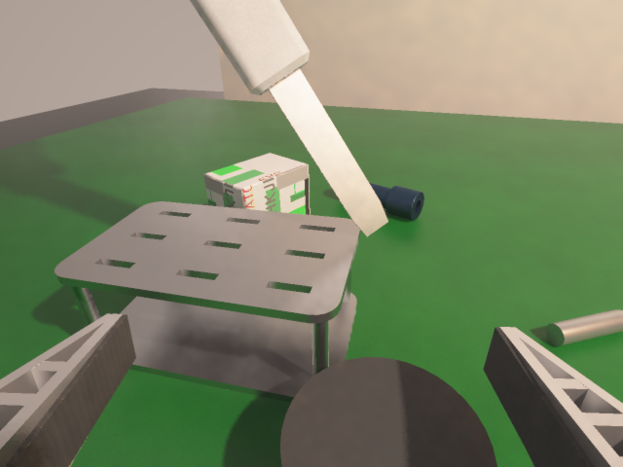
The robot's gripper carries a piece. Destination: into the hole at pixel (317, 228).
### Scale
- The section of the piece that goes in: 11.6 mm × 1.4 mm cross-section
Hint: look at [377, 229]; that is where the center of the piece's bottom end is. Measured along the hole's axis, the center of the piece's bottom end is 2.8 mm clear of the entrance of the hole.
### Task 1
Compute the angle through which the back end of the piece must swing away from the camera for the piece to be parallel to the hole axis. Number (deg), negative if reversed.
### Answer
-8

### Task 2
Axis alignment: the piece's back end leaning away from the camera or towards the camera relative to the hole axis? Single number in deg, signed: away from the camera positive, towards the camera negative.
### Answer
8

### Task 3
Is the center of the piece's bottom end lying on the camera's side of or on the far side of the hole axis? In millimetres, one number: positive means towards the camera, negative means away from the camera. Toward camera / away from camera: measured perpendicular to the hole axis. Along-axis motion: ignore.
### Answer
4.7

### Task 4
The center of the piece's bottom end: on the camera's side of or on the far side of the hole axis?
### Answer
Camera's side

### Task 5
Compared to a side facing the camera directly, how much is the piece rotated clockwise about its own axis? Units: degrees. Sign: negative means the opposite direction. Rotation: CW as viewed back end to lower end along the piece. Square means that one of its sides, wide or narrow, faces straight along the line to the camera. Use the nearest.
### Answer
-12

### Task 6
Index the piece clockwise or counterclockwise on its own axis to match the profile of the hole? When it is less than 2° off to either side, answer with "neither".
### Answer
Clockwise

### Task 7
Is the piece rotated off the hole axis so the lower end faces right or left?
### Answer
Right

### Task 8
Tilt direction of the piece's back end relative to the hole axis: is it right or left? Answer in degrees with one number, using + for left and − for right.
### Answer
33

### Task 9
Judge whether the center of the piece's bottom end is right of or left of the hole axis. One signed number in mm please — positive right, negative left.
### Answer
21.8
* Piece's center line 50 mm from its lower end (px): [299, 103]
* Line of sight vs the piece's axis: 70°
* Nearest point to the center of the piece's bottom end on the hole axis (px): [317, 221]
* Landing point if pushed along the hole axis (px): [377, 235]
